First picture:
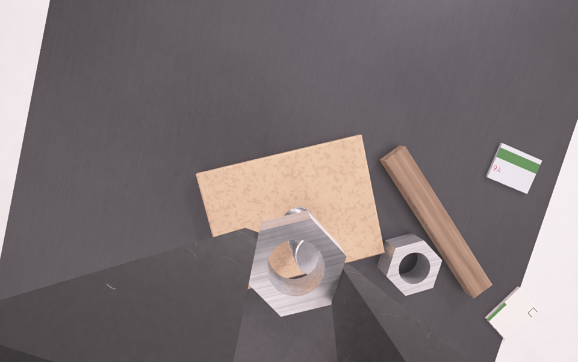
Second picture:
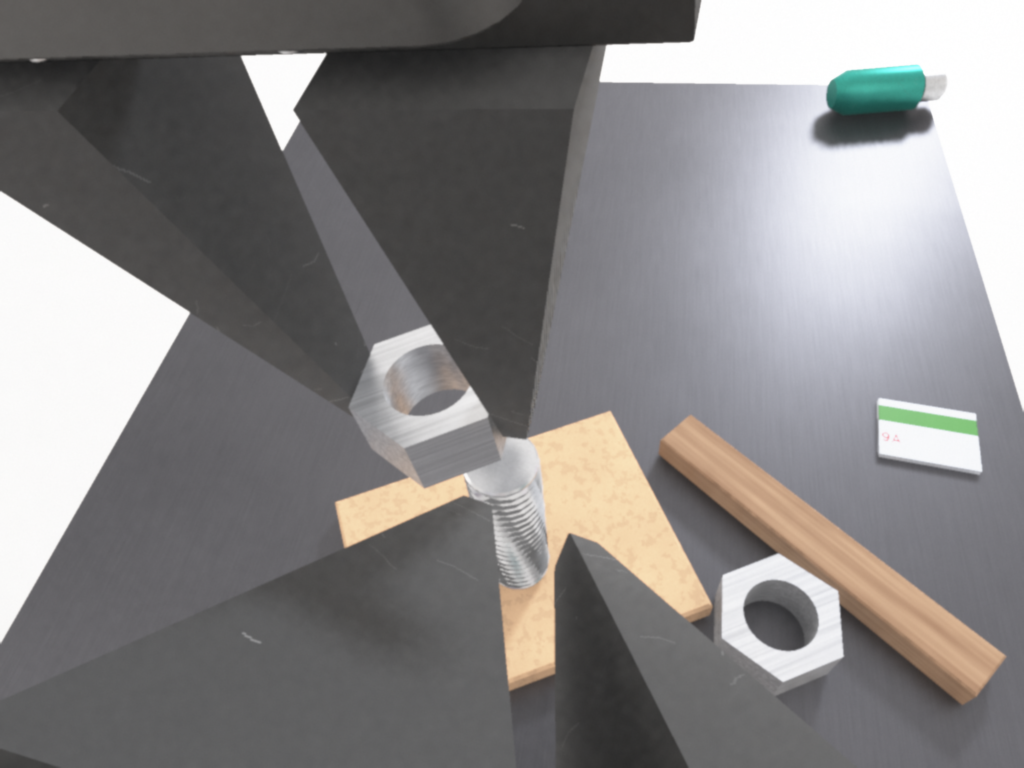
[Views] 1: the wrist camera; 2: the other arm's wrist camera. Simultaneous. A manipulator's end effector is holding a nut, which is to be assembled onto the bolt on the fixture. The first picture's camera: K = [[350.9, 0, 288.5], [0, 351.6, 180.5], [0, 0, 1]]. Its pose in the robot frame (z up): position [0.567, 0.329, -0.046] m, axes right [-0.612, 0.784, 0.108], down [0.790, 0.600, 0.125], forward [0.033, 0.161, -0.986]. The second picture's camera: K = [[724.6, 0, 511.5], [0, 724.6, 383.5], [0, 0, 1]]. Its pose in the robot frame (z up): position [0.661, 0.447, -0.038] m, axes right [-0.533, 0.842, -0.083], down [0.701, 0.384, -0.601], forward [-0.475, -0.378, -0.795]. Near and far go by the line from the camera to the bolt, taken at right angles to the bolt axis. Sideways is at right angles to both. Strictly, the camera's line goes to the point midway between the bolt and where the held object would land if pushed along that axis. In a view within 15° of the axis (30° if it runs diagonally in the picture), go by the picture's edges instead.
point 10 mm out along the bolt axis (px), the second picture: (496, 439)
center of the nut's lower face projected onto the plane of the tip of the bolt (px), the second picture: (452, 449)
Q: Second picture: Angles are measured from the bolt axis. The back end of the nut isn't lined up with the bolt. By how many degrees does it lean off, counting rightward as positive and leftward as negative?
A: -4°
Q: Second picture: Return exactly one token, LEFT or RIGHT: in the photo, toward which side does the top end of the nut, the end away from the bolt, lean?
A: LEFT
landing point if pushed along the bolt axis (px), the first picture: (290, 245)
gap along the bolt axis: 12 mm
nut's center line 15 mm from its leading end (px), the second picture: (429, 384)
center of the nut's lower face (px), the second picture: (445, 422)
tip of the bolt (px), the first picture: (316, 255)
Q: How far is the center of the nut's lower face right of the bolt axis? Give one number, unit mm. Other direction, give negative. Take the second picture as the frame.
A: -11
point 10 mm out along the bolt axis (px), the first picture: (321, 263)
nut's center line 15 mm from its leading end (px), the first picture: (295, 266)
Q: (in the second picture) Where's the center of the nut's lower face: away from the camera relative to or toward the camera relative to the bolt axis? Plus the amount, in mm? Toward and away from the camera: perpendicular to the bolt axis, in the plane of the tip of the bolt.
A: away, 7 mm
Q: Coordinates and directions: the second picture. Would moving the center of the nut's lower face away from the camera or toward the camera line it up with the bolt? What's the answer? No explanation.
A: toward
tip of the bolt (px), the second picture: (500, 460)
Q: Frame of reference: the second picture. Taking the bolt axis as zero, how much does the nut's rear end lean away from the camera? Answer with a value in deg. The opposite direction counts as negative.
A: 3
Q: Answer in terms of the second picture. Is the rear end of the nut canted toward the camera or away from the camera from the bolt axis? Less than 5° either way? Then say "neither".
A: neither
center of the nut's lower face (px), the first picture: (293, 254)
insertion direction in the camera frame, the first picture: [-0.11, -0.12, 0.99]
